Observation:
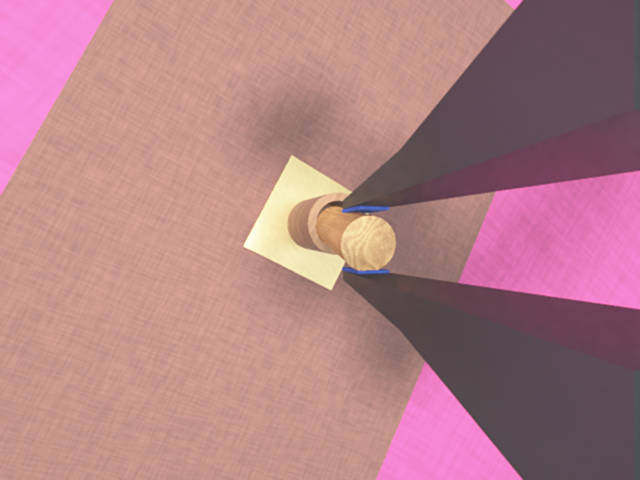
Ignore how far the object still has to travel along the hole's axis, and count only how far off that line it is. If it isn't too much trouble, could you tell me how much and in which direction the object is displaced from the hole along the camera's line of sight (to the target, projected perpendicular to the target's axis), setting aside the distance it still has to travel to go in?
2.4 mm toward the camera

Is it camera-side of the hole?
Yes.

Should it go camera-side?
No.

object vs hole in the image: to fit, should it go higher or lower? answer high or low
high

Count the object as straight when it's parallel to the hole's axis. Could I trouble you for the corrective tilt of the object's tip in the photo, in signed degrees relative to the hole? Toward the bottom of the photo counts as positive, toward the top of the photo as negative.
+6°

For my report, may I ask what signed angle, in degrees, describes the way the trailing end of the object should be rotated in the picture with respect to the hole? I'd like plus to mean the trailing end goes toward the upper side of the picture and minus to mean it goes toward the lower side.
+6°

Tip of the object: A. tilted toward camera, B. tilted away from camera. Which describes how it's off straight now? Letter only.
B

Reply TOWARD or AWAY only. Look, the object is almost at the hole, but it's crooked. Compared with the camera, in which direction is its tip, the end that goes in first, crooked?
AWAY

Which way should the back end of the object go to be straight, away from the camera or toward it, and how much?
Away from the camera, 9 degrees.
